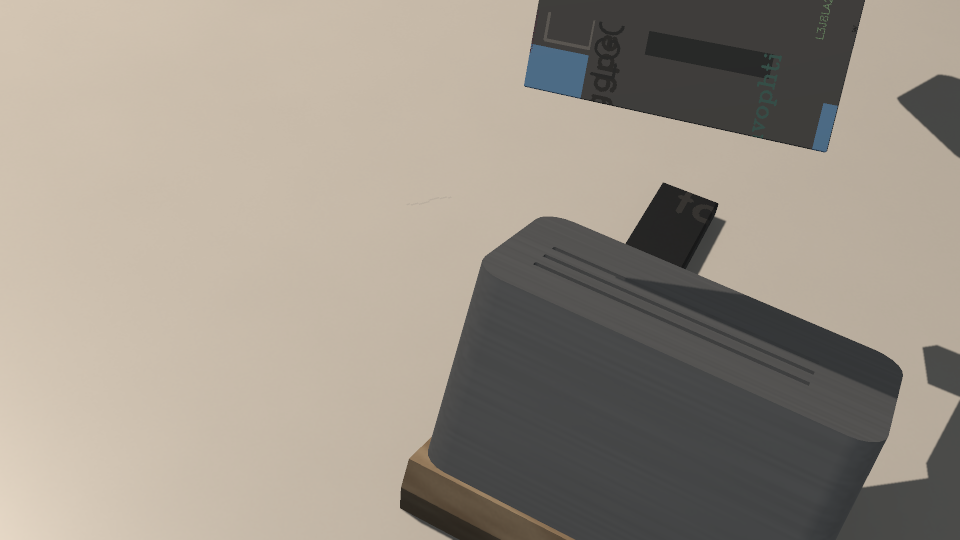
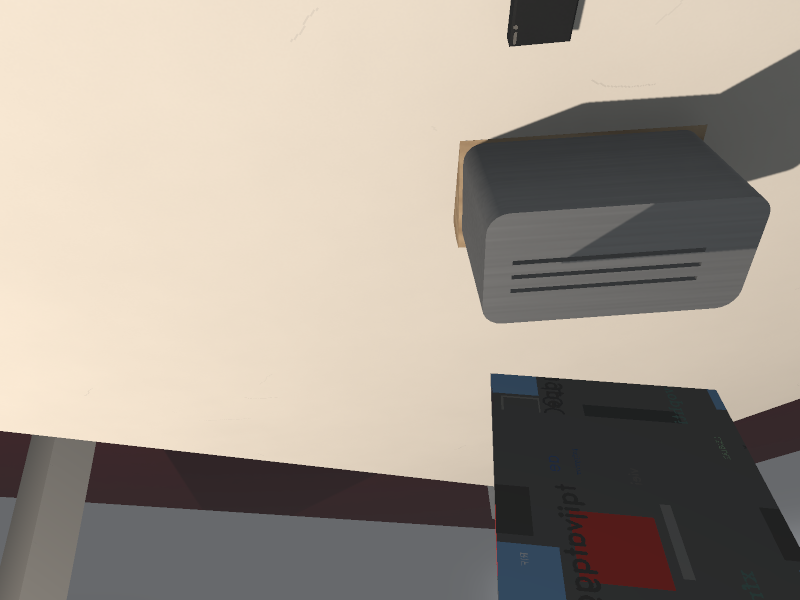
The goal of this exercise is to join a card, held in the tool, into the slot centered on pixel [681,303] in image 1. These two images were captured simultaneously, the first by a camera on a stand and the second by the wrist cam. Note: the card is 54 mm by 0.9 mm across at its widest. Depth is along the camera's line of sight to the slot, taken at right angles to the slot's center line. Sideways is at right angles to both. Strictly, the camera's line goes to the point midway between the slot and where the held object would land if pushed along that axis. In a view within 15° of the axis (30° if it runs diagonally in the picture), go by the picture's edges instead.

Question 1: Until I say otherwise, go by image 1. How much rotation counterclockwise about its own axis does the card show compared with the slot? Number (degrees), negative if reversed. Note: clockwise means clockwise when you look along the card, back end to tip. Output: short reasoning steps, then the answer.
Across its tip, its midline runs from (531, 88) to (817, 150)
Matched to the slot, that would run from (528, 88) to (819, 150)
So it's rolled about 3° clockwise
=> -3
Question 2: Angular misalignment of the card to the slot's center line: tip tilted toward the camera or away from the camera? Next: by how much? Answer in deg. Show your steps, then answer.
If it were straight, the card would be seen about 74° from end-on
It's seen about 84° from end-on
Its back end leans 84 - 74 = 10° away from the camera, so its tip points toward the camera
=> 10 degrees toward
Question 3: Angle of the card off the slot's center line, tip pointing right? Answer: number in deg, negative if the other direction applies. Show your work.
Tip at (667, 117)
10 mm back along its center line: (679, 59)
If it were straight, that would be at (686, 62)
The difference has a component of 7.9 px left
At about 6.01 px/mm, that's 7.9 / 6.01 = 1.3 mm
Its back end leans asin(1.3 / 10) = 7° that way, so its tip points right
=> 7
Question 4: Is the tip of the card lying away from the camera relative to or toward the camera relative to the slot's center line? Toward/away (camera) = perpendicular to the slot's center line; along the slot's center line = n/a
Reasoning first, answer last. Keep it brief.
Image 1: tip at (667, 117), slot at (681, 303)
Image 2: tip at (601, 382), slot at (609, 256)
Let g be the gap along the axis, d the offset away from image 1's camera, and s the offset to the right in image 1
s ≈ -13.6 mm
In image 1 it looks 28.7 mm out along the axis: 0.91 g + 0.41 d + 0.01 s = 28.7
In image 2 it looks 26.2 mm out along the axis: 0.64 g - 0.71 d + 0.3 s = 26.2
Solving: g = 36.2 mm, d = -10.0 mm
=> Toward
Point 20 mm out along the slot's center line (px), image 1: (716, 209)
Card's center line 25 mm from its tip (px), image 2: (621, 455)
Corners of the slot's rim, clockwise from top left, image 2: (516, 260), (703, 247), (701, 251), (515, 265)
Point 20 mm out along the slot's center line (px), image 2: (634, 300)
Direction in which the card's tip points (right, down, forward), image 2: [0.11, -0.50, 0.86]
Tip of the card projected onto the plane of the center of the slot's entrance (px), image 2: (562, 292)
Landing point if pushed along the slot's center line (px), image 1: (604, 299)
